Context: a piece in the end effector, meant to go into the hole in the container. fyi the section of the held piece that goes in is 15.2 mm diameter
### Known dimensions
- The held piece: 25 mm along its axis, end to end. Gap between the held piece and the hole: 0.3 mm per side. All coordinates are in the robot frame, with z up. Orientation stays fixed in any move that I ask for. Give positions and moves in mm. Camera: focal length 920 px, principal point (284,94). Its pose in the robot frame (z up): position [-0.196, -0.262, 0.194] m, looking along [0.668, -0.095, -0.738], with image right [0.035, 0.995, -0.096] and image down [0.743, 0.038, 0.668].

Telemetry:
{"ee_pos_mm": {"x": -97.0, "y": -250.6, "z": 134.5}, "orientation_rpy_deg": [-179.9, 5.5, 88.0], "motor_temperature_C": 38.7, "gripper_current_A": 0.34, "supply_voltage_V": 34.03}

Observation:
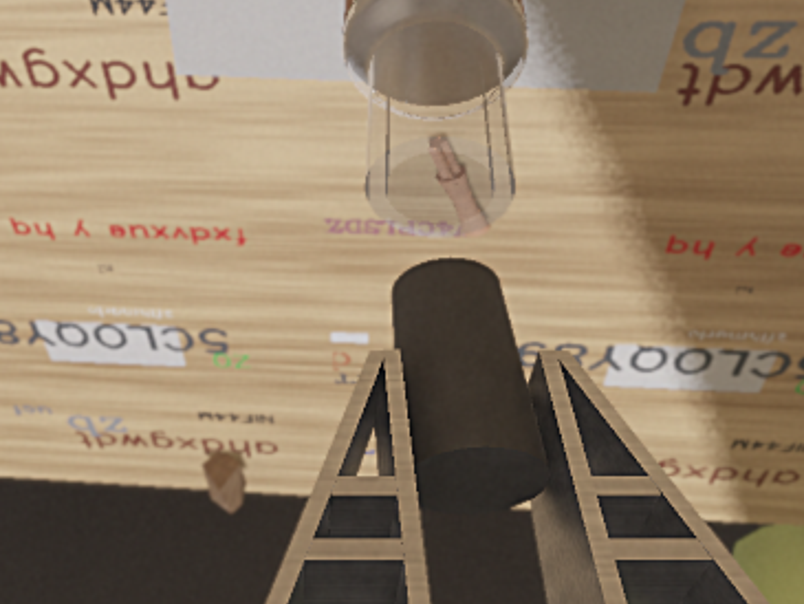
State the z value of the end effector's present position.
134.5
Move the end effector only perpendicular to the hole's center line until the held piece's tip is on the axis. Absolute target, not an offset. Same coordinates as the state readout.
{"x": -95.0, "y": -250.7, "z": 134.5}
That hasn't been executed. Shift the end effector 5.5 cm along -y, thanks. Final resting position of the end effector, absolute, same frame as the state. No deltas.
{"x": -97.0, "y": -305.6, "z": 134.5}
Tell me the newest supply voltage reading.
34.03 V
